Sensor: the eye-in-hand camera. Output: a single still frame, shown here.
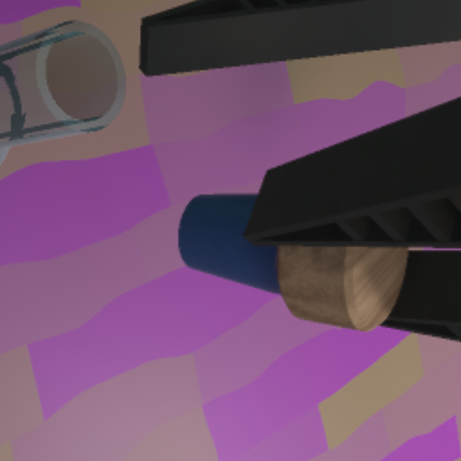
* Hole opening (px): (83, 76)
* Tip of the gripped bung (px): (200, 232)
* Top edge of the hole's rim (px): (75, 31)
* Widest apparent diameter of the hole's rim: 91 px
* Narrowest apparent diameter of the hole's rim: 70 px
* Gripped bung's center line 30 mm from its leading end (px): (348, 252)
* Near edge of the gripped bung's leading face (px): (178, 239)
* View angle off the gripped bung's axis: 56°
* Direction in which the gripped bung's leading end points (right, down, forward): [-0.82, -0.13, 0.56]
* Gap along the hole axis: 29 mm
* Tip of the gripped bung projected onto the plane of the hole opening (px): (105, 235)

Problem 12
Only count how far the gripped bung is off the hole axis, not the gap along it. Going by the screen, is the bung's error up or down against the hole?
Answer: The error is down on the screen.

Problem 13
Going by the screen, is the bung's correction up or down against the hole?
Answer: The correction is up on the screen.

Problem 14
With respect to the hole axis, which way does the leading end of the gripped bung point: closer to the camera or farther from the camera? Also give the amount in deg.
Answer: Closer, 11°

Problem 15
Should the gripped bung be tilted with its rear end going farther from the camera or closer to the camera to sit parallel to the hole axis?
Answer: Closer

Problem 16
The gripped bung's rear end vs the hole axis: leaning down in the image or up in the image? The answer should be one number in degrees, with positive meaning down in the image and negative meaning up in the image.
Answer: 10

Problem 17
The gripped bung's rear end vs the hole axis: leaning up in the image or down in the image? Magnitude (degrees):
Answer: Down, 10°
